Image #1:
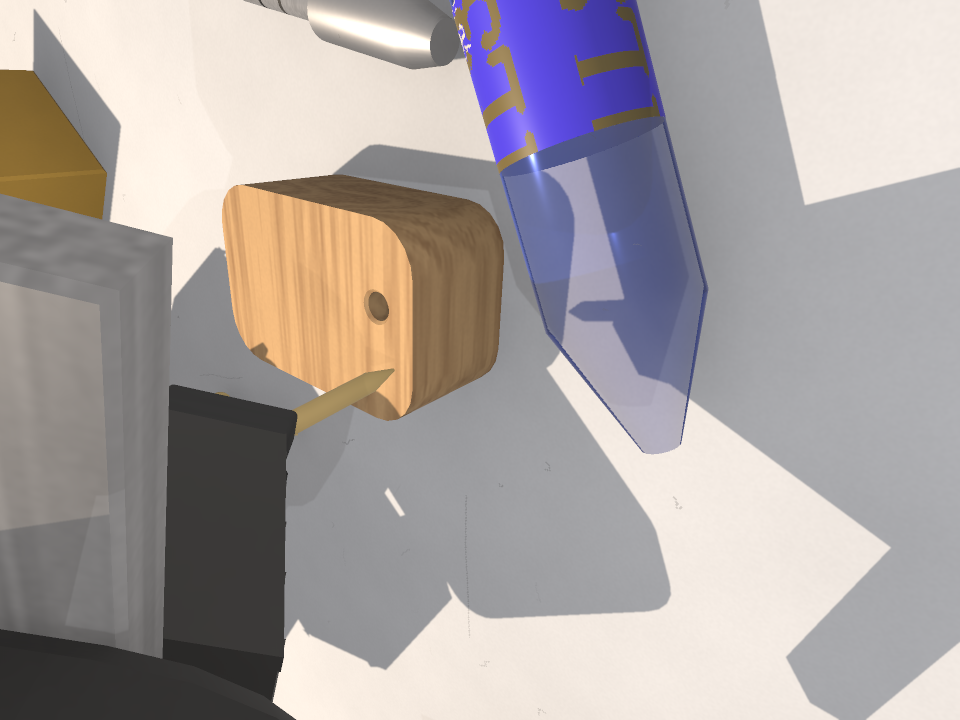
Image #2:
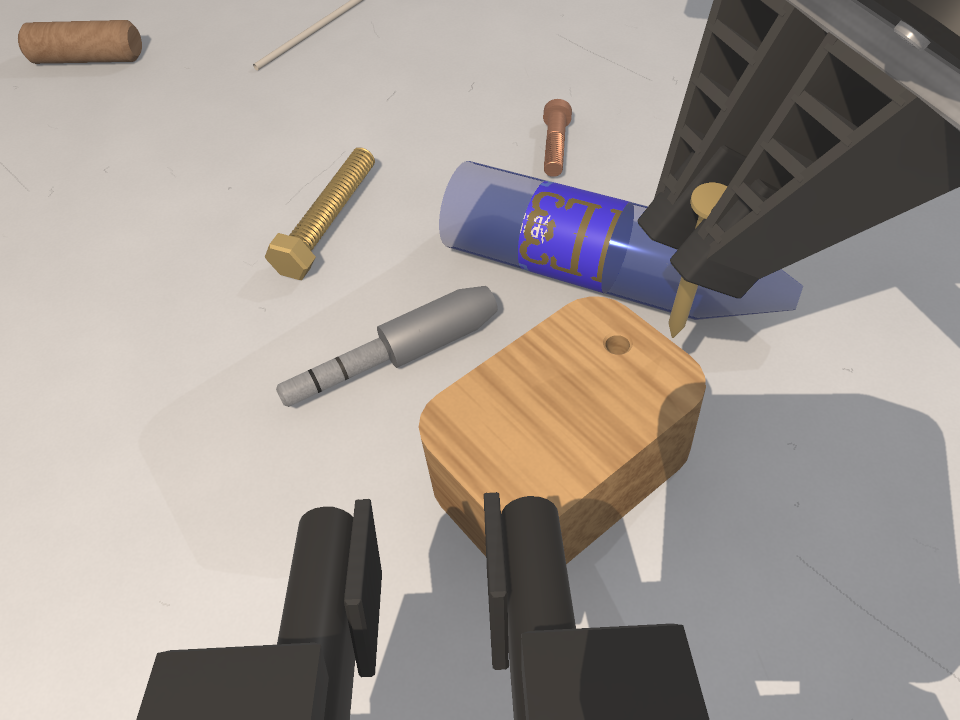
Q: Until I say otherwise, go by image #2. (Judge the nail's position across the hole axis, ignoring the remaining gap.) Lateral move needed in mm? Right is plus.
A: -12 mm
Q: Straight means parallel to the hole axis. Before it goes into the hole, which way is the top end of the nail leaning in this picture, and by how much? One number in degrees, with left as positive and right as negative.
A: -4°
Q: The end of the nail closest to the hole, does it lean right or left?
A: It leans left.
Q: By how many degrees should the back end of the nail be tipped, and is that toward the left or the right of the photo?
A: 4°, toward the left.
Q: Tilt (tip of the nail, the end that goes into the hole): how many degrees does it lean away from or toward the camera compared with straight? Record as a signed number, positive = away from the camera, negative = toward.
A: 6°
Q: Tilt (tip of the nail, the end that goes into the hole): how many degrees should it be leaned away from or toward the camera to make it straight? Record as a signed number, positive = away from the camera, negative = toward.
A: -6°
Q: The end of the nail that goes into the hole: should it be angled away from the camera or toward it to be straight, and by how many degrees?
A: Toward the camera, 6°
